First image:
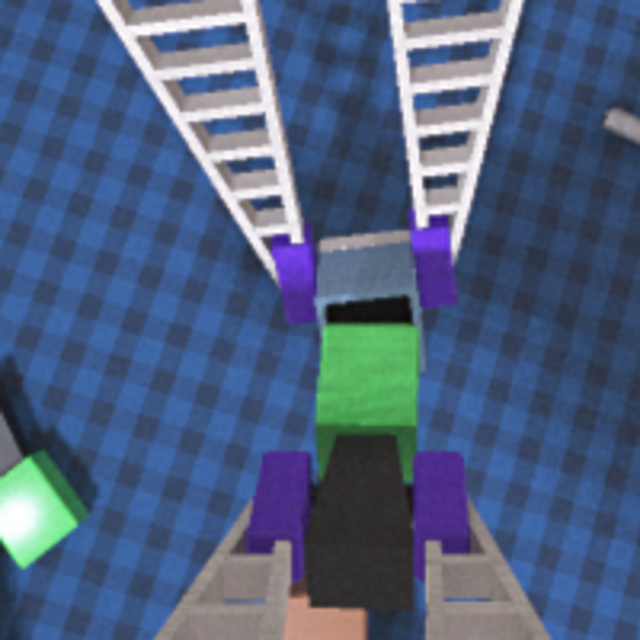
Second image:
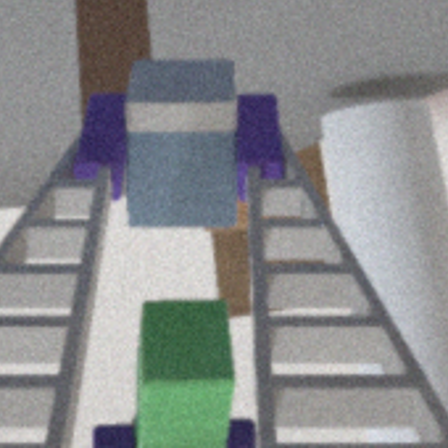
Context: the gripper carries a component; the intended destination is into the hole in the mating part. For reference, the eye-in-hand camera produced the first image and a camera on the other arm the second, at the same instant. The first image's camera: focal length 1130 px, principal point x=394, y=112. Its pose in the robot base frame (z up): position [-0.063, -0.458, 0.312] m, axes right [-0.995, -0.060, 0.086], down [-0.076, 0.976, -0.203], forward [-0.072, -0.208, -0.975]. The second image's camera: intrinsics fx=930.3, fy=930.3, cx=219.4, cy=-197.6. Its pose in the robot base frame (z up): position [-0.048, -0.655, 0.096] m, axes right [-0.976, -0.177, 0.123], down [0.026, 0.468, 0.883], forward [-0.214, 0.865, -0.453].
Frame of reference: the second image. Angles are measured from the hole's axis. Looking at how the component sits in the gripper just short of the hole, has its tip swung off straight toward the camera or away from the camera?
Its tip has swung 19° toward the camera.
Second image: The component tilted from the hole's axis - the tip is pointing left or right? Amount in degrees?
right, 5°
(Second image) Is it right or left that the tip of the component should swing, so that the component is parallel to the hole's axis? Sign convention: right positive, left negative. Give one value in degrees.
-5
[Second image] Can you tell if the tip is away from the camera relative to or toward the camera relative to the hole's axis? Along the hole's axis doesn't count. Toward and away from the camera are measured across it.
toward
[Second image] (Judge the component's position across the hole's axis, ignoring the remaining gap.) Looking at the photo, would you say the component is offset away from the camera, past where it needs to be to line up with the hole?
No
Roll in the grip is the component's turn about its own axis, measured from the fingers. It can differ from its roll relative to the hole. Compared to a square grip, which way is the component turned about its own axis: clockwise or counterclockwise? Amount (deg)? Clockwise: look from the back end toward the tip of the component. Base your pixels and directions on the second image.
0°
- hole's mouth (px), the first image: x=371, y=336
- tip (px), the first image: x=372, y=352
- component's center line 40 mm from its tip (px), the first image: x=360, y=566
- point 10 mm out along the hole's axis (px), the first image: x=372, y=365
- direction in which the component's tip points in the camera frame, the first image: [0.03, -0.66, 0.75]
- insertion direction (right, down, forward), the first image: [-0.04, -0.38, 0.92]
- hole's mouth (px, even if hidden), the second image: x=183, y=198
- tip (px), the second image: x=187, y=337
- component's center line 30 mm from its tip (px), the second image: x=174, y=437
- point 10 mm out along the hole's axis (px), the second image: x=183, y=246
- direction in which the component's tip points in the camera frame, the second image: [0.10, -0.90, -0.42]
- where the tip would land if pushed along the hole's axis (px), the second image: x=187, y=229
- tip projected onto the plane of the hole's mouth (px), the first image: x=370, y=289
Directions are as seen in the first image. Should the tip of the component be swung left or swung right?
It should be swung left.
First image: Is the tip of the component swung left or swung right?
It's swung right.
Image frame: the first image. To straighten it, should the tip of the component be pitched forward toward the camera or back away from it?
The tip should be pitched back away from the camera.
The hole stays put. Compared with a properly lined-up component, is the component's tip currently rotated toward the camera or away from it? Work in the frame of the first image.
The tip is rotated 19° toward the camera.
